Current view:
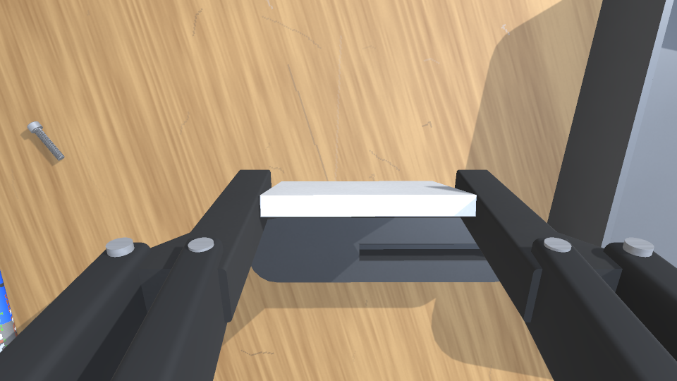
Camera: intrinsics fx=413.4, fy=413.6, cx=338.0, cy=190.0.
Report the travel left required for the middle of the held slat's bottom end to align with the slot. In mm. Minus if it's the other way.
-29.0
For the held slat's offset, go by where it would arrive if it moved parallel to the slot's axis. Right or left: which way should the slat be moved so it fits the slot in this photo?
right
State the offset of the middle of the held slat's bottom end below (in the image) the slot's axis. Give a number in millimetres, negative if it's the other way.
-24.6
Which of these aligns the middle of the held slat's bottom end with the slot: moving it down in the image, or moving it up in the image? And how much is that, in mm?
Down, 24.6 mm
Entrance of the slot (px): x=433, y=252
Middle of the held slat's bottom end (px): x=357, y=188
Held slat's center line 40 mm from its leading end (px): x=366, y=202
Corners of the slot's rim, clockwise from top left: x=359, y=244, x=507, y=244, x=506, y=260, x=359, y=260
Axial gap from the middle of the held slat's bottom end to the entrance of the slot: 2.4 mm
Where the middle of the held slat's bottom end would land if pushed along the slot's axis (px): x=357, y=188
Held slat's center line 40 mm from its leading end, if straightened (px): x=365, y=201
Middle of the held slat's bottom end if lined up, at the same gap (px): x=434, y=254
